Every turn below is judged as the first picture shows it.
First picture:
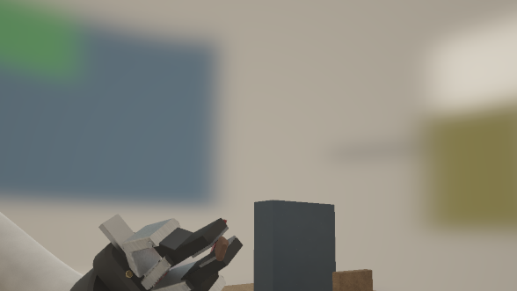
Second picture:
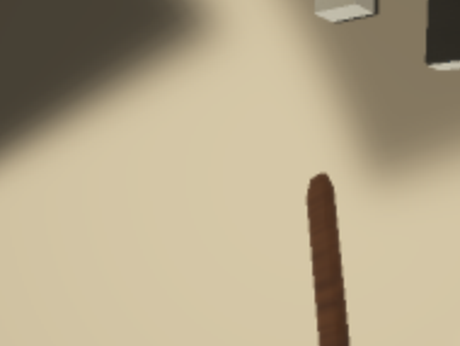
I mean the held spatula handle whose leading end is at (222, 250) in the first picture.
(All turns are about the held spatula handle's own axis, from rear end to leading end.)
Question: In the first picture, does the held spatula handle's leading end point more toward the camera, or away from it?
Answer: toward
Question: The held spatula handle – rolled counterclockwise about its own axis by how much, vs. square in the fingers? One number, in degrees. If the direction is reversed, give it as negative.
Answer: 32
